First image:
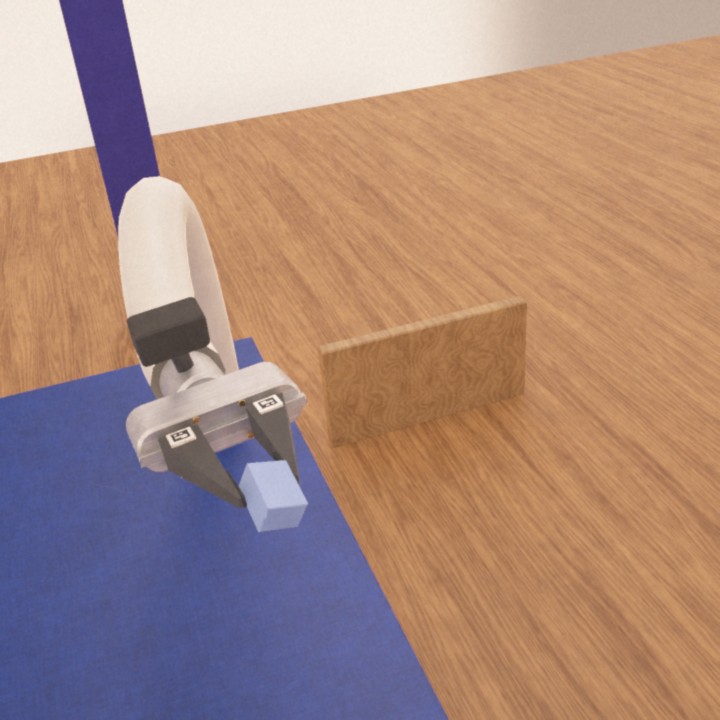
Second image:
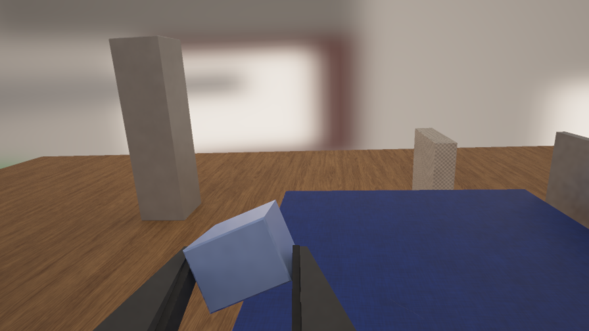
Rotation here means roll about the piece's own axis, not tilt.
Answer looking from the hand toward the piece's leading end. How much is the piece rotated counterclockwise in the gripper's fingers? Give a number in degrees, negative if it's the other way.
23

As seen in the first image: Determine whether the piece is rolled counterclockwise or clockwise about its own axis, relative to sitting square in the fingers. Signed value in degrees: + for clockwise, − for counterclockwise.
23
